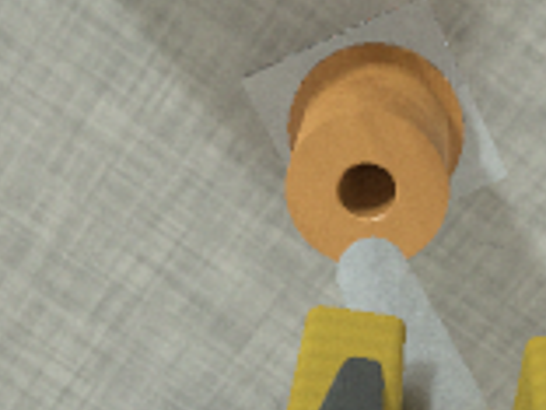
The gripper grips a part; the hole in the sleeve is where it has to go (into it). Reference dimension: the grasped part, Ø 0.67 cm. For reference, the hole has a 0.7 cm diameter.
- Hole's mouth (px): [367, 191]
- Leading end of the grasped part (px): [372, 272]
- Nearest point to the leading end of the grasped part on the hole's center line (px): [345, 335]

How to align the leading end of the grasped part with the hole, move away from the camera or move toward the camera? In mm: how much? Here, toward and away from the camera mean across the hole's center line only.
Away, 7 mm

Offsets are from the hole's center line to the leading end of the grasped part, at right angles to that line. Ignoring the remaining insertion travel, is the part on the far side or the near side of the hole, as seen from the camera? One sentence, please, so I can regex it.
It is on the near side.
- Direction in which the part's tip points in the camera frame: [-0.16, -0.29, 0.94]
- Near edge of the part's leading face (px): [376, 237]

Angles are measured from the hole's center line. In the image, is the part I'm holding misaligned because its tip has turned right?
No

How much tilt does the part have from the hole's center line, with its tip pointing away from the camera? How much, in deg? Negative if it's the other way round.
10
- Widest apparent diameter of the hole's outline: 58 px
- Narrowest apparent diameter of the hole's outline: 54 px
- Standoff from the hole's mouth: 41 mm
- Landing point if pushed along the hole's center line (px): [388, 140]

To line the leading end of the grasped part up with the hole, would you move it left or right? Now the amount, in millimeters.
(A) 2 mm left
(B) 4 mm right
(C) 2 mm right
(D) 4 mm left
A
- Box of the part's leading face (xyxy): [336, 237, 407, 306]
